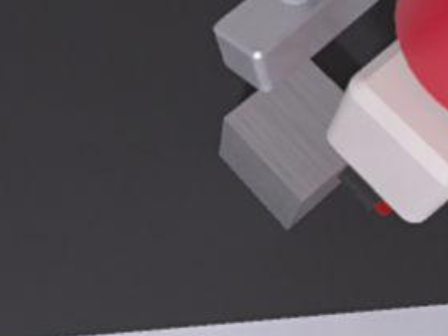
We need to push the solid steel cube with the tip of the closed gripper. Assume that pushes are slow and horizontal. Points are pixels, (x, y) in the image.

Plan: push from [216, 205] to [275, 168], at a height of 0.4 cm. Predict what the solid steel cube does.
It slides along with almost no turn.
